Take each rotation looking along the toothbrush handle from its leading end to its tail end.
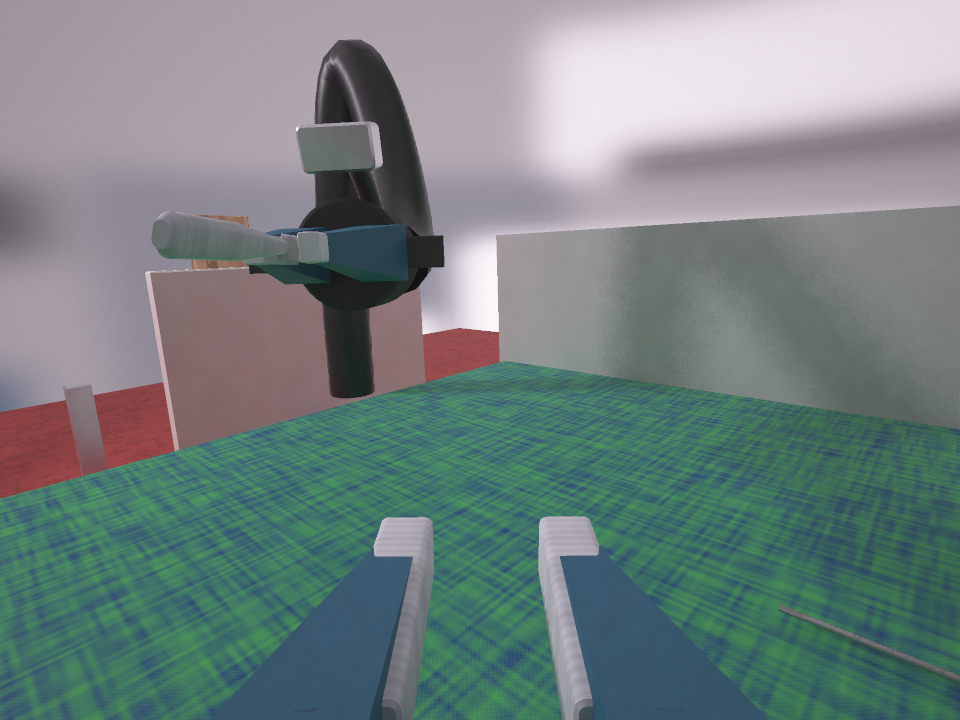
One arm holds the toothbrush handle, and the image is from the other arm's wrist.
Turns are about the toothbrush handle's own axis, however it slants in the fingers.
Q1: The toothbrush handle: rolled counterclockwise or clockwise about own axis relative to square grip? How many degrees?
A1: Clockwise, 15°
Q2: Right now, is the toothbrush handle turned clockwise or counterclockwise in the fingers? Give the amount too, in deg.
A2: Clockwise, 15°
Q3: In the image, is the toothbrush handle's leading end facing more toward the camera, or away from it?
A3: Toward
